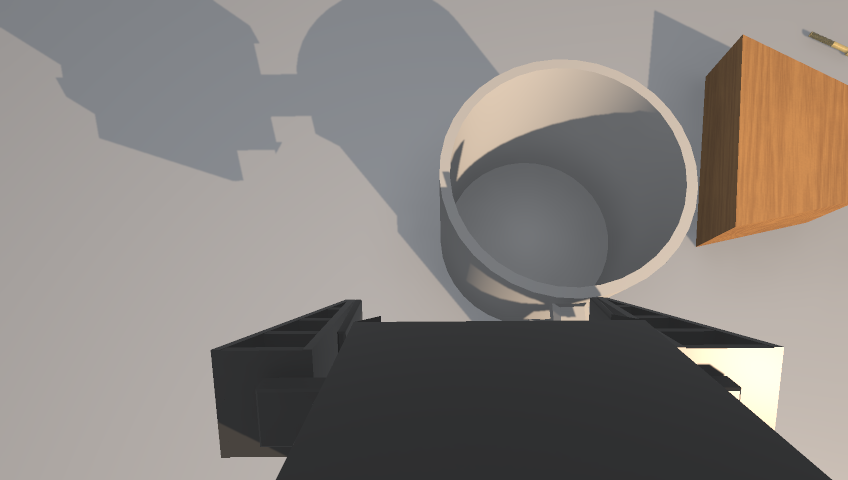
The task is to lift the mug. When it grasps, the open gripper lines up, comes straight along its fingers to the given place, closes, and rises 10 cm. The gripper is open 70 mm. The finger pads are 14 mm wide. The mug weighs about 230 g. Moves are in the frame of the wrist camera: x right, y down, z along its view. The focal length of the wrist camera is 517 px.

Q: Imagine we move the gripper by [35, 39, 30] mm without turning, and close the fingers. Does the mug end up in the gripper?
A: No.
